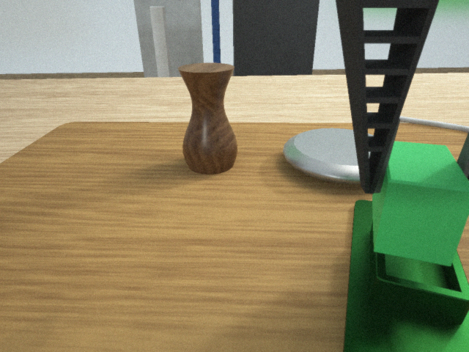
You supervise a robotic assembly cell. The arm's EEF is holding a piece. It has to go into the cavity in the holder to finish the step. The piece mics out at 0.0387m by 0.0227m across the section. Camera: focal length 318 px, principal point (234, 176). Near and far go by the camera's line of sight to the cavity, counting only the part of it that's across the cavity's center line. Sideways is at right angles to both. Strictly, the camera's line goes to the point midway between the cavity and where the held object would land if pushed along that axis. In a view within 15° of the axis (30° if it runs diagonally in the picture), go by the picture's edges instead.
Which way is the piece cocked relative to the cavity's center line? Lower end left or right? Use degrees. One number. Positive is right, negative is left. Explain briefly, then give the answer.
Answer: Lower end at (404, 227)
20 mm back along its center line: (416, 181)
If it were straight, that would be at (418, 182)
The difference has a component of 2.5 px left
At about 3.25 px/mm, that's 2.5 / 3.25 = 0.8 mm
Its top leans asin(0.8 / 20) = 2° that way, so its lower end points right
So: 2
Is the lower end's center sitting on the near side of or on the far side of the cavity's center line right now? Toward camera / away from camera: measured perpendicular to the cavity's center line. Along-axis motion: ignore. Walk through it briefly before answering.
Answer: Lower end at (404, 227), cavity at (416, 247)
Gap along the axis ≈ 11.1 mm
Pushed straight in, it lands at (397, 250)
Its miss has a component of 8.8 px to the near side
Scale that way ≈ 1.47 px/mm
Offset = 8.8 / 1.47 = 6.0 mm
So: Near side
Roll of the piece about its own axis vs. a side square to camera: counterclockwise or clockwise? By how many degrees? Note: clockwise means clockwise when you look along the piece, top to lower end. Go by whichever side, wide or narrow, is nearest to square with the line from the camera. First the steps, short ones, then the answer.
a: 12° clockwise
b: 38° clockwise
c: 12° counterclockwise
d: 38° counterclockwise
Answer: Across its lower end, its midline runs from (374, 223) to (436, 233)
Square to the camera, that would run from (375, 220) to (436, 236)
So it's rolled about 12° counterclockwise
So: c
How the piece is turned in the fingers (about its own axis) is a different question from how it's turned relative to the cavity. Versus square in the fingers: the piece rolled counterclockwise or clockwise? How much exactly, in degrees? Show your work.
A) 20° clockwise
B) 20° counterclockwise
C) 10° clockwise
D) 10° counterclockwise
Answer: Across its lower end, its midline runs from (374, 223) to (436, 233)
Square in the fingers, that would run from (376, 228) to (432, 227)
So it's rolled about 20° clockwise
So: A
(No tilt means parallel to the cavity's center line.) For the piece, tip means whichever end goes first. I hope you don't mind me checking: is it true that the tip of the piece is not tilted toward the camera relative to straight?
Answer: No
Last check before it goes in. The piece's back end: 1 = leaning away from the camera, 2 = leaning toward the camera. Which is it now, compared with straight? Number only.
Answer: 1
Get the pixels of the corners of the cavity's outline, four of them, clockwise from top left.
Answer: (382, 214), (440, 225), (462, 292), (386, 274)
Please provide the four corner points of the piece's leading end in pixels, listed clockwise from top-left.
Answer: (373, 200), (428, 208), (447, 266), (375, 252)
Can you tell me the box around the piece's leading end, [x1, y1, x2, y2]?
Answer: [373, 200, 447, 266]
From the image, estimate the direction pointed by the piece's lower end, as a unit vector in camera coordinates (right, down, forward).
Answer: [0.02, 0.90, 0.43]
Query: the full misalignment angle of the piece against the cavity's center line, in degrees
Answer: 3°
